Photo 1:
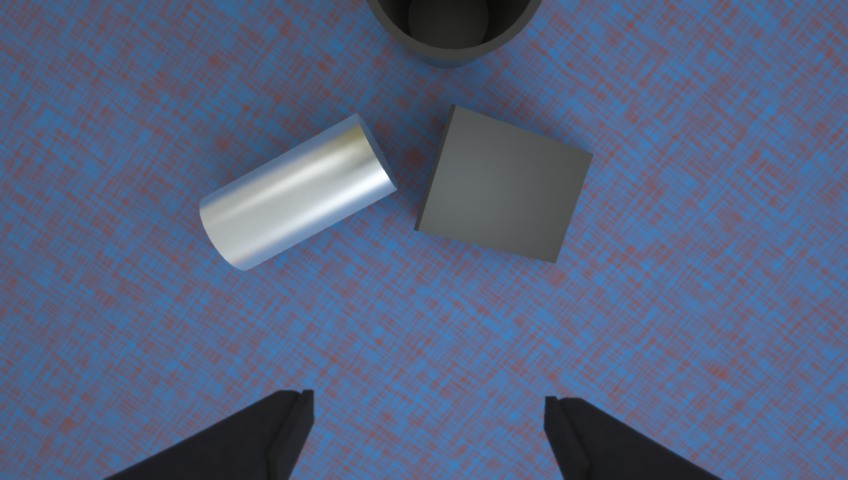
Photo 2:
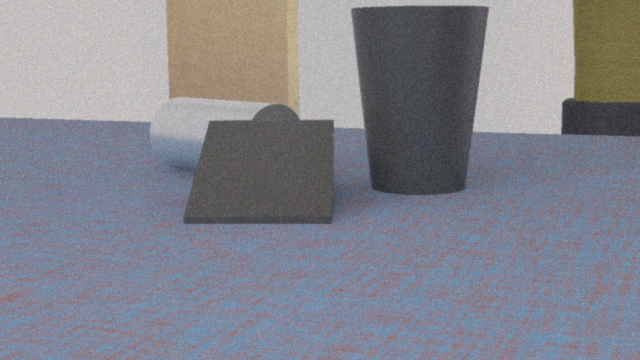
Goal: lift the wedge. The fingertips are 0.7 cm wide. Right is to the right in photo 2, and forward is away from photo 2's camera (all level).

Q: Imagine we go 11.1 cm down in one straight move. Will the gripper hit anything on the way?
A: No
